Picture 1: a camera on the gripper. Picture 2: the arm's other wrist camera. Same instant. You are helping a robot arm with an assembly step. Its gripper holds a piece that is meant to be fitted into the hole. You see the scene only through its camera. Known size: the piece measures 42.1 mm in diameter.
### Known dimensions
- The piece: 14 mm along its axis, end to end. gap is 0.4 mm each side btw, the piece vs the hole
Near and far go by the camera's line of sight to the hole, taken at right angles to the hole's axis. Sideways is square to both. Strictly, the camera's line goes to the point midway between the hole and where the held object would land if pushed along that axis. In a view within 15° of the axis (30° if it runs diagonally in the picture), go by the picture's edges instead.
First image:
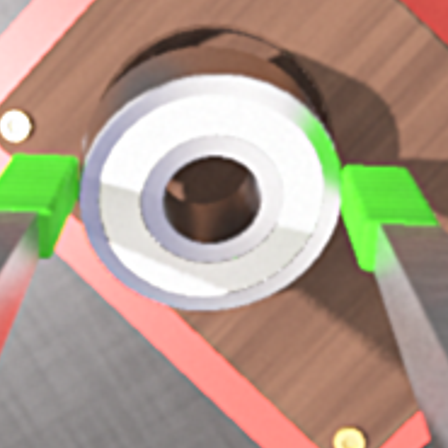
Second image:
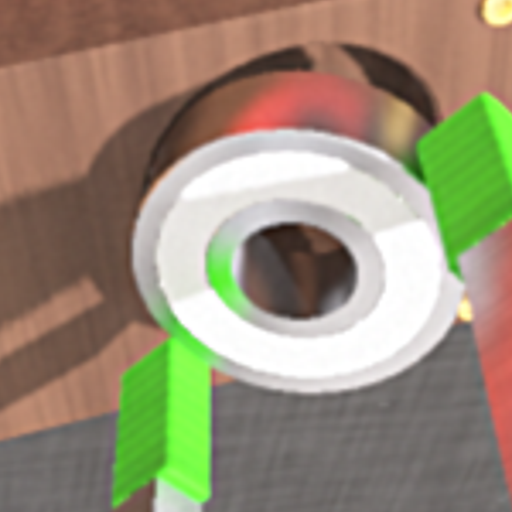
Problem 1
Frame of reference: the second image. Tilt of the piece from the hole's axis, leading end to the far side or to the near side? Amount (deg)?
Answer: far side, 14°

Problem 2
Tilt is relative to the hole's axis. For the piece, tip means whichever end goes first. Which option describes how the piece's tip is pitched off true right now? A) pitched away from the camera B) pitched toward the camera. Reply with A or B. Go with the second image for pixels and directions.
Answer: A

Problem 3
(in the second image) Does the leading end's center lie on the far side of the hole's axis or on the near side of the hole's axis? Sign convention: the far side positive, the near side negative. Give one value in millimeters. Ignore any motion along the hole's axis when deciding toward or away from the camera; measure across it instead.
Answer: -2.4

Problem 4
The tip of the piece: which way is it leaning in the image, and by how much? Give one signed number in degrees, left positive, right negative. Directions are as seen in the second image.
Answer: -19°

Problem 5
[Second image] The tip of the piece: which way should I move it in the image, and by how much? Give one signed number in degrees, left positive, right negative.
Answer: 19°
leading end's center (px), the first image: [204, 163]
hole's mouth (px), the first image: [212, 146]
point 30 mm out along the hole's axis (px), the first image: [192, 157]
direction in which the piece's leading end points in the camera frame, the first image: [-0.13, -0.42, 0.90]
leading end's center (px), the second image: [305, 207]
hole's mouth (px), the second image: [296, 174]
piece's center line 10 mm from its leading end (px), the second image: [298, 253]
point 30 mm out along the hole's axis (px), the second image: [368, 327]
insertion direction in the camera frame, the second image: [-0.26, -0.65, 0.71]
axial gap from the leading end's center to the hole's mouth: 9.0 mm
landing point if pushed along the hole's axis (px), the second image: [286, 165]
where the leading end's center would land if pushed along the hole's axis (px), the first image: [209, 159]

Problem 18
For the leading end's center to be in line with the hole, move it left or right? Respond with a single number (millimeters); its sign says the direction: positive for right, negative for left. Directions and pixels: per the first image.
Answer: 0.4

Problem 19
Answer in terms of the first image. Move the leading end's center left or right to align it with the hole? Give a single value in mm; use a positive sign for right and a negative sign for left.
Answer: 0.4

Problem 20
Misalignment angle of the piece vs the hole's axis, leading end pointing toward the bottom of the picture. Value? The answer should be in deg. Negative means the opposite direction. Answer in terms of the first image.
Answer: -21

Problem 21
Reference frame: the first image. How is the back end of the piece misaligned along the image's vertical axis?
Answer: Tilted down
